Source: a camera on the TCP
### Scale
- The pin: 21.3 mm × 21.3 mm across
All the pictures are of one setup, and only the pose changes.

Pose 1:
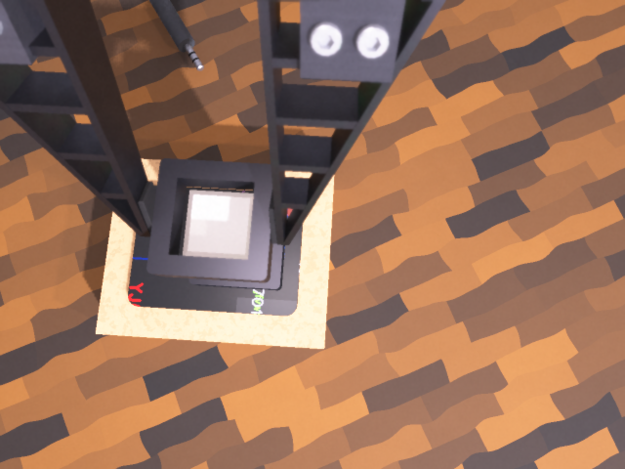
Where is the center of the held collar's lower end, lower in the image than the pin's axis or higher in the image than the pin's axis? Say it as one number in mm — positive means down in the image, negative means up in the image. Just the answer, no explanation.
0.0
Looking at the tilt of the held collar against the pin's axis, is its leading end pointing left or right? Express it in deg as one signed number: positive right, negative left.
0.0
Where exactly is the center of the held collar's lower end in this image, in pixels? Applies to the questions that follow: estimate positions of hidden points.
(219, 224)

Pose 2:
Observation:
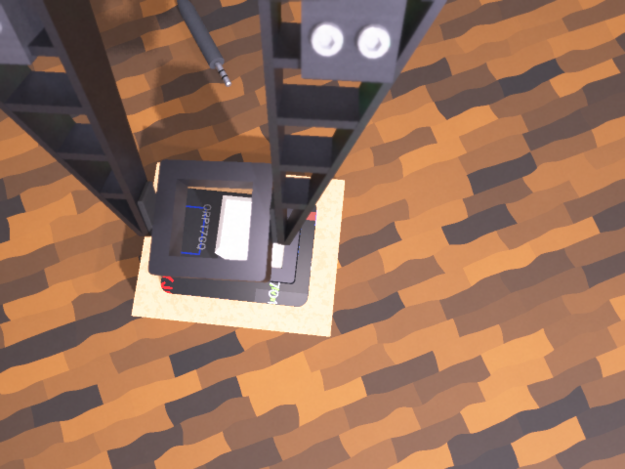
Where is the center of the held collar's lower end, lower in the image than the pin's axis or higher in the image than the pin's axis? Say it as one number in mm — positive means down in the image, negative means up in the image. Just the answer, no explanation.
4.6
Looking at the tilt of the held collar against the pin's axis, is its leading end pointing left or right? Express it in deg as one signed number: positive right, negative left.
3.8
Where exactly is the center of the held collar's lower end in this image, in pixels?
(220, 224)

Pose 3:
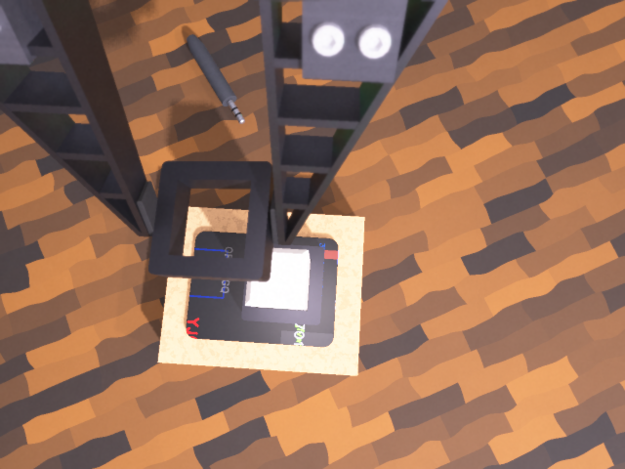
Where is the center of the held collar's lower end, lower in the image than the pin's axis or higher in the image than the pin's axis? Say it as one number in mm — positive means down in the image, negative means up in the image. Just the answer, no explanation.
-13.3
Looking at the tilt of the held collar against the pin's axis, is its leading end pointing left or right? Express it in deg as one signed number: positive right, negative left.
8.6
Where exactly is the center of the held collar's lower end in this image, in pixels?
(221, 224)

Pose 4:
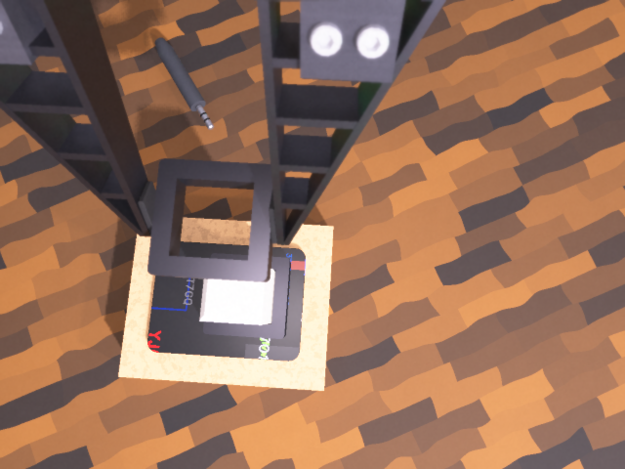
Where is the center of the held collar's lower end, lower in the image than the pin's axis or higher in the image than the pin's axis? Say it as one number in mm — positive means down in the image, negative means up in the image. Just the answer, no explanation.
-18.8
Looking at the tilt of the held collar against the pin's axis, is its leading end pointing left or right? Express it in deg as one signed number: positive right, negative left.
0.4
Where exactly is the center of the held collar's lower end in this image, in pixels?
(219, 223)

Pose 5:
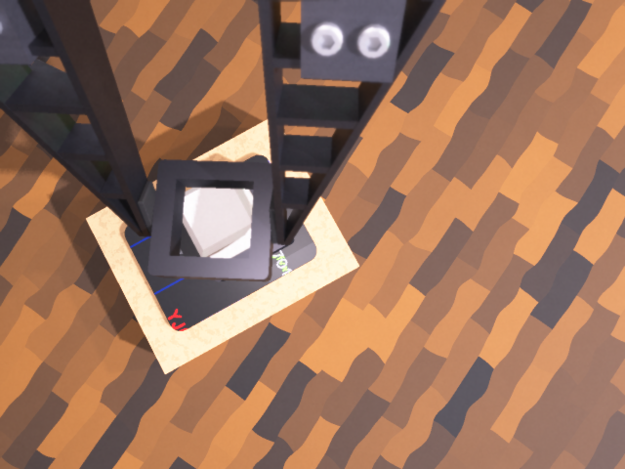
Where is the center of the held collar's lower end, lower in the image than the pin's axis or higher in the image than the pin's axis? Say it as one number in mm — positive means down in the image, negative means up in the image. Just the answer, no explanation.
4.2
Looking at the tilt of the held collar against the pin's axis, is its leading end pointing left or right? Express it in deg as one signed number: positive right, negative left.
-0.3
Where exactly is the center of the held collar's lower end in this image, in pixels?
(219, 224)

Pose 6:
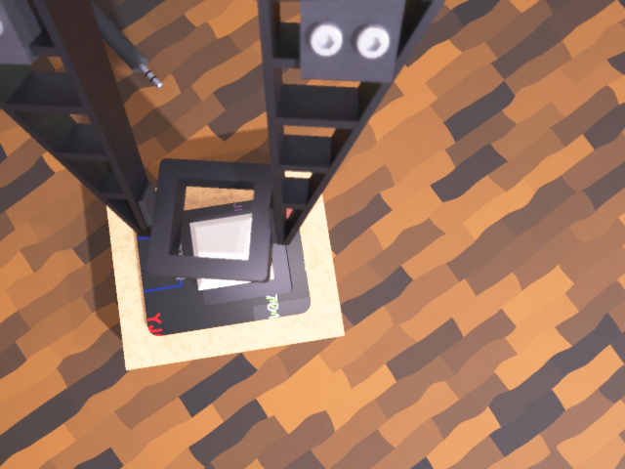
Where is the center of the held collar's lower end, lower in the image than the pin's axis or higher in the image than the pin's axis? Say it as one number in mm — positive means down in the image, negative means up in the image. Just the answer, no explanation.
-7.7
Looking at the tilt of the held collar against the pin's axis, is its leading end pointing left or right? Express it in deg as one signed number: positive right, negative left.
1.0
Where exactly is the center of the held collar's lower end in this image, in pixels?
(219, 224)

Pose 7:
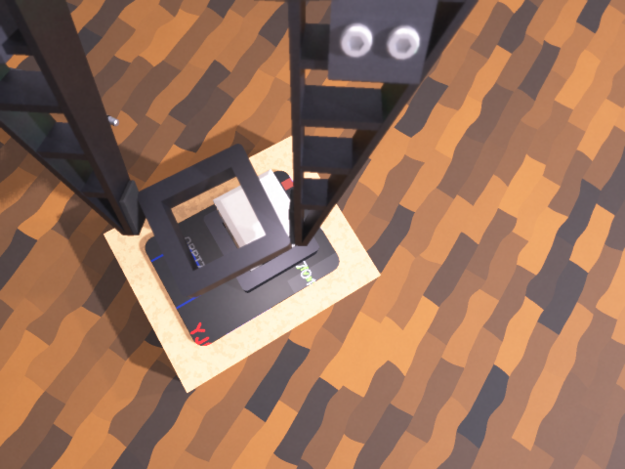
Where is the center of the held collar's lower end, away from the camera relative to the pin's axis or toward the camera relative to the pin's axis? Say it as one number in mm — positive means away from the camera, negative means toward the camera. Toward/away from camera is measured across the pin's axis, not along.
-2.1
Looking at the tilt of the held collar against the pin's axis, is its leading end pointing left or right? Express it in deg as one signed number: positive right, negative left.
5.8
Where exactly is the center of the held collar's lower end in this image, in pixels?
(219, 224)

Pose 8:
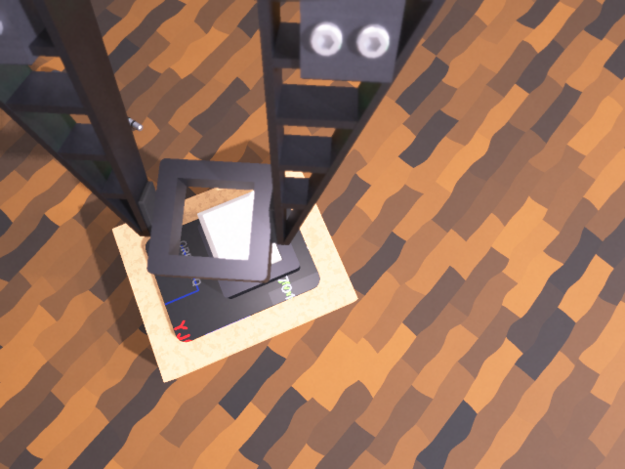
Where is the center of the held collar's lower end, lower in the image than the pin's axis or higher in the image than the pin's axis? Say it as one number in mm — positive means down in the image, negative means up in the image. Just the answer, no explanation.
3.6
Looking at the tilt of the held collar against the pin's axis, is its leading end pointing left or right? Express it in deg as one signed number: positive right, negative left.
0.7
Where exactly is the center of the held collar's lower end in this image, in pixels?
(219, 224)
